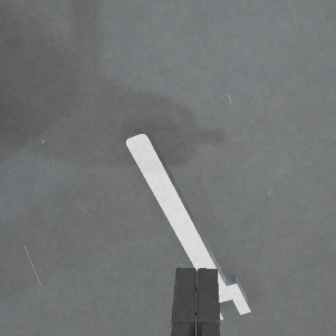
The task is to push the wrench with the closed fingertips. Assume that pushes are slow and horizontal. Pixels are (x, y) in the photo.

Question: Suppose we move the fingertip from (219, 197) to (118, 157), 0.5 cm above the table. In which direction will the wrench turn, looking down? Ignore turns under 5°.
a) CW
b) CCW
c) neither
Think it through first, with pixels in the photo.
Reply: In the photo, it goes mostly left.
The center of mass is at (194, 242).
The push's line passes above the center of mass.
Pushing left, above the center of mass, turns it counterclockwise.
Answer: b
